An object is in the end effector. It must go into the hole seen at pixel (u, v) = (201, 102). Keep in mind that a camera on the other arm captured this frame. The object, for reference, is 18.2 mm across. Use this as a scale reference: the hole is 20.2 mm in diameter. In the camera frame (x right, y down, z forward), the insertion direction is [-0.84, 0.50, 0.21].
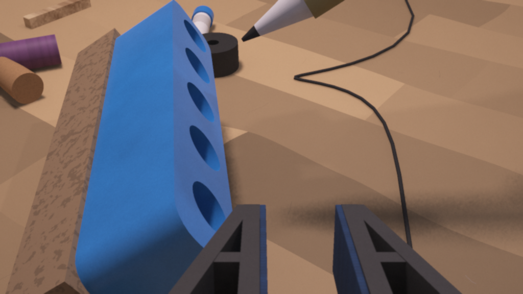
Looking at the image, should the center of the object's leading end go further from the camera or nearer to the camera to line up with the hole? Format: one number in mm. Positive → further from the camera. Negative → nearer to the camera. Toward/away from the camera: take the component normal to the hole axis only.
-7.8
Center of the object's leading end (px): (242, 40)
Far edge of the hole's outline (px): (205, 98)
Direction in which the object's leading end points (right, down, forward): [-0.84, 0.50, 0.21]

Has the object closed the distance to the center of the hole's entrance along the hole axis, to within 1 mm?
No
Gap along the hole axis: 28.4 mm
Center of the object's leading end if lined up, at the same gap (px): (256, 67)
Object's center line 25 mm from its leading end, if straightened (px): (291, 8)
